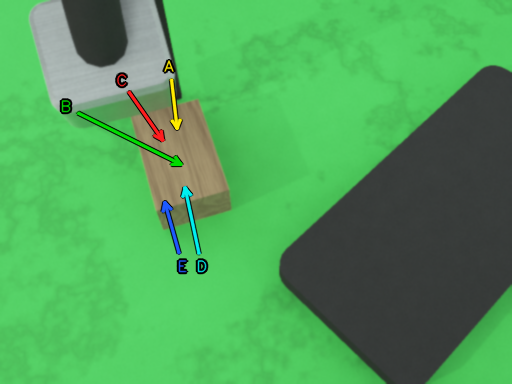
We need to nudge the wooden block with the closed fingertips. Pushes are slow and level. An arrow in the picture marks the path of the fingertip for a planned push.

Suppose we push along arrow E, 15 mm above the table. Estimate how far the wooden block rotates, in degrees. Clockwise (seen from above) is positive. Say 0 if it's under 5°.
6

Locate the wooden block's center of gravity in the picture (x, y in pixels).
(181, 163)
